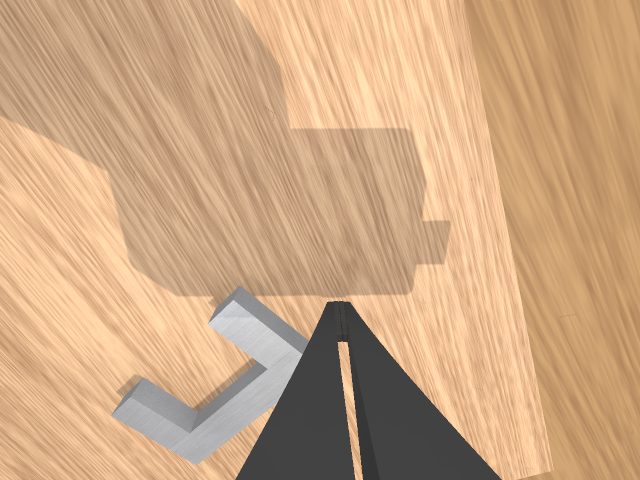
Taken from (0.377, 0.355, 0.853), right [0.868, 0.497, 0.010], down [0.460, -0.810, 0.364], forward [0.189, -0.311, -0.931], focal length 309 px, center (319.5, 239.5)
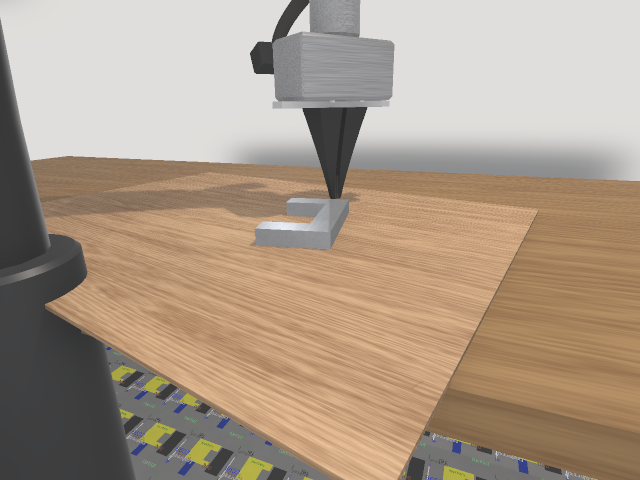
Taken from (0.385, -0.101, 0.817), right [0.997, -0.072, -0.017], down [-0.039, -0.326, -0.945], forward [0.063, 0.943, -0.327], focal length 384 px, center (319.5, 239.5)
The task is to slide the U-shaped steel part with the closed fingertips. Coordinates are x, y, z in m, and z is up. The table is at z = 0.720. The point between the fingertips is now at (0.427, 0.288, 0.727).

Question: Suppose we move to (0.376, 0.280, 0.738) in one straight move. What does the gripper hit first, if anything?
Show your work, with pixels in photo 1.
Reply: Path of the gripper's tip: (338, 304) to (225, 283)
Height above the table: 0.007 m to 0.018 m
Nothing is in the way.
Answer: Nothing

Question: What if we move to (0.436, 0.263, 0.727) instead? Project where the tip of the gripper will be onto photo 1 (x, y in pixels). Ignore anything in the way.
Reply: (327, 347)

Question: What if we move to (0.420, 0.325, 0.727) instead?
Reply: (368, 235)
